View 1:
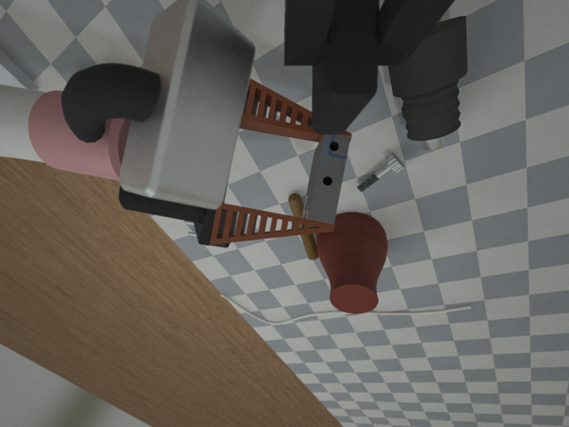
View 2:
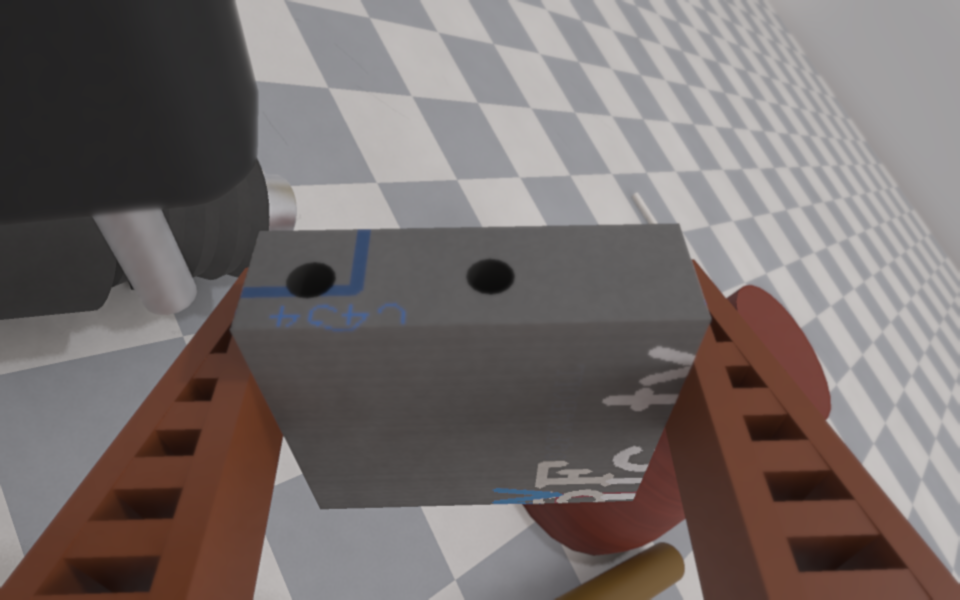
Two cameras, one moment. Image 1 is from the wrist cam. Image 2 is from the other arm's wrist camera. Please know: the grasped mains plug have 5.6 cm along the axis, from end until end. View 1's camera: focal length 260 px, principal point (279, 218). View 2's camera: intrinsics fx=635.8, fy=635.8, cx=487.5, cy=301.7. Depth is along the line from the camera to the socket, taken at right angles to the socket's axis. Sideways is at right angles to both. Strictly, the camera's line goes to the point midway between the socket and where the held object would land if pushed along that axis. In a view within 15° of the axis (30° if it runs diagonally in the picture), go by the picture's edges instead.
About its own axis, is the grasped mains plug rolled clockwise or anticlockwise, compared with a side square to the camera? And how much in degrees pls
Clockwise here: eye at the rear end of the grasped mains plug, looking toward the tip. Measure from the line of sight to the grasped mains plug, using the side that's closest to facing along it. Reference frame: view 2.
Clockwise, 33°

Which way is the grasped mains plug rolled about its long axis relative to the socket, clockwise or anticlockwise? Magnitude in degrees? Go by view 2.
Anticlockwise, 11°

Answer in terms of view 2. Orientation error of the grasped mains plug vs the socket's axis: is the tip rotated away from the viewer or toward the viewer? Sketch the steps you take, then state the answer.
If it were straight, the grasped mains plug would be seen about 50° from end-on
It's seen about 48° from end-on
Its rear end leans 50 - 48 = 2° toward the viewer, so its tip points away from the viewer
Answer: Away

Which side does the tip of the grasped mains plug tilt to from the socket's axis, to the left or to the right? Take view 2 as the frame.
Left
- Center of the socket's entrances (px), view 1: (330, 163)
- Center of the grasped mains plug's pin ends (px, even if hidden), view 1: (324, 102)
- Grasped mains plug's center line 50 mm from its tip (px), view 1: (347, 41)
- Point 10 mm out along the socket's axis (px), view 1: (334, 159)
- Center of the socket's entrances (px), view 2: (401, 278)
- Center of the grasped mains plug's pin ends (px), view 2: (54, 313)
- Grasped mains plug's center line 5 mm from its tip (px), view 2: (24, 274)
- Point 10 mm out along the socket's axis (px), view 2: (390, 206)
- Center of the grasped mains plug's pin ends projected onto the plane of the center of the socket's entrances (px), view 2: (95, 364)
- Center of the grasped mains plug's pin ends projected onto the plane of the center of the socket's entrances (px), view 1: (322, 108)
